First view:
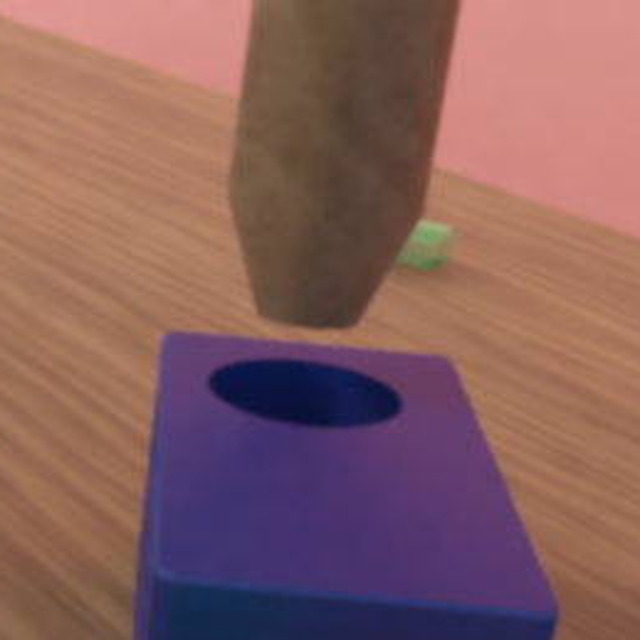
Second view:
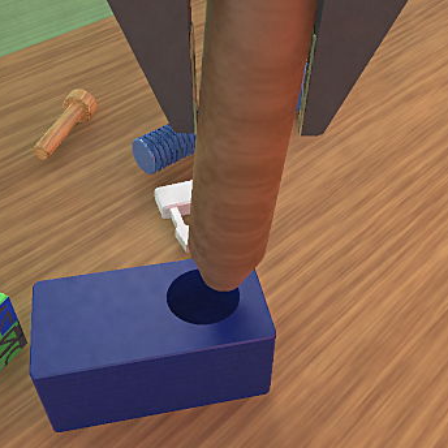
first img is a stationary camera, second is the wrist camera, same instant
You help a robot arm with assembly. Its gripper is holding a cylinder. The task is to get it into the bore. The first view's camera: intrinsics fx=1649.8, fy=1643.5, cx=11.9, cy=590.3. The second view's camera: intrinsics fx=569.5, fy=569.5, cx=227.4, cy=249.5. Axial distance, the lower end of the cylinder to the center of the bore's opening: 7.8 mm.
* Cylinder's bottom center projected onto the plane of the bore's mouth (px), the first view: [298, 373]
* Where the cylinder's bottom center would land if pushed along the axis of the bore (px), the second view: [222, 291]
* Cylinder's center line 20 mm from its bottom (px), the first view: [330, 164]
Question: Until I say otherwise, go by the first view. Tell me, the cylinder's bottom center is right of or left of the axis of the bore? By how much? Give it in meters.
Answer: 0.0012 m left
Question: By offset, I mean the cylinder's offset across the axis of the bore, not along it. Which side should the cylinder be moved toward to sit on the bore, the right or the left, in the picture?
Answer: right
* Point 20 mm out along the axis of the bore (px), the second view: [201, 254]
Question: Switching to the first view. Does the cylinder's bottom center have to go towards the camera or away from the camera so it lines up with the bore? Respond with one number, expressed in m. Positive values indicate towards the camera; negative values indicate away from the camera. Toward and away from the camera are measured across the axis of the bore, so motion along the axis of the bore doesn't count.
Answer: 0.0067
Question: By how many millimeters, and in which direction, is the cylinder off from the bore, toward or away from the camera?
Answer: 6.7 mm away from the camera
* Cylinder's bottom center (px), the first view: [306, 318]
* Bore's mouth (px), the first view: [304, 391]
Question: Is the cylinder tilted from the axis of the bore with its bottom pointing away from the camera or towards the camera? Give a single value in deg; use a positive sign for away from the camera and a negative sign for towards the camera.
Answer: -6
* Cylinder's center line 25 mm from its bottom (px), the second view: [230, 221]
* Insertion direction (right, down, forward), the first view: [-0.07, 0.88, 0.46]
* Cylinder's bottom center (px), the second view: [222, 276]
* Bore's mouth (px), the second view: [203, 295]
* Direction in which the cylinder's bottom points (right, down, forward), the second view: [-0.11, 0.71, 0.70]
